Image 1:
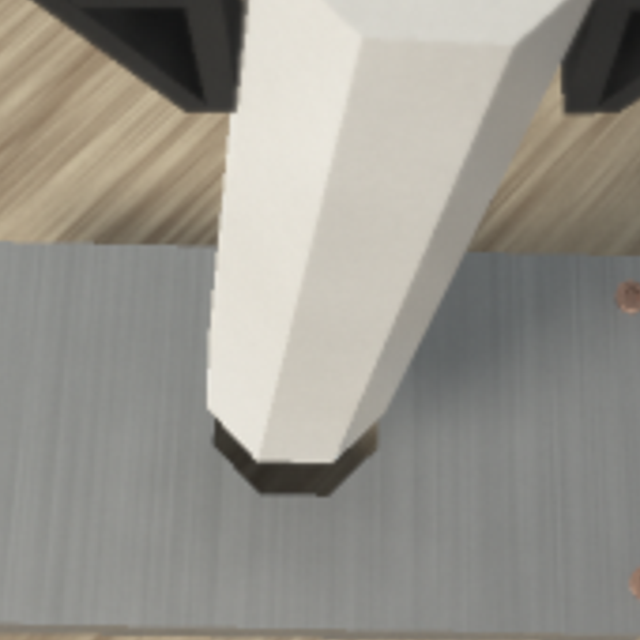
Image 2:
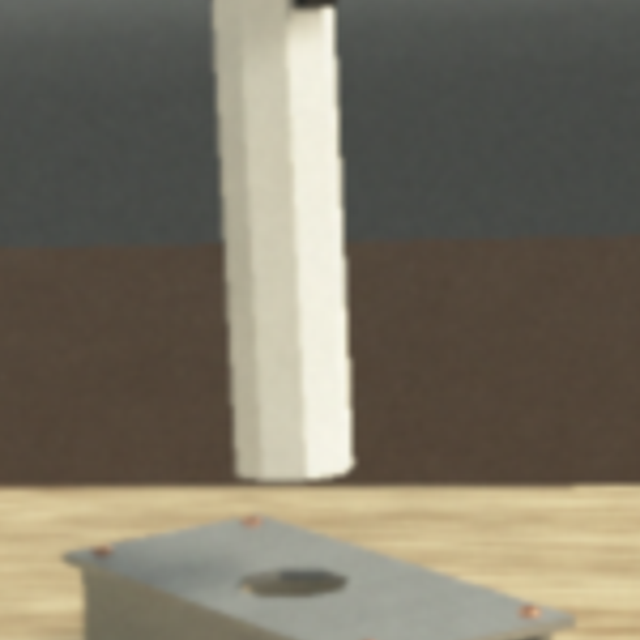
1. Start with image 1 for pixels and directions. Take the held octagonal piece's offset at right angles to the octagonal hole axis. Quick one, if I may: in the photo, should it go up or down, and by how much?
Up, 0.9 mm
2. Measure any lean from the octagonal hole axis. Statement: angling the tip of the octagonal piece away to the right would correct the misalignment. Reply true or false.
true
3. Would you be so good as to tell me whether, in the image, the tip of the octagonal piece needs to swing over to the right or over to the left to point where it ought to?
It needs to swing 4° over to the right.
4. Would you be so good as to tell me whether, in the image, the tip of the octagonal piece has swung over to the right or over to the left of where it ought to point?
It has swung 4° over to the left.
